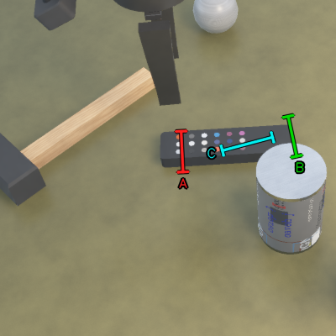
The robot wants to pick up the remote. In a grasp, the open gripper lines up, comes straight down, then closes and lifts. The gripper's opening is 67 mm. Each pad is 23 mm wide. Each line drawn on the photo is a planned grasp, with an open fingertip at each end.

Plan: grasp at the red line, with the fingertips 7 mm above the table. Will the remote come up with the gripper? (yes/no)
yes
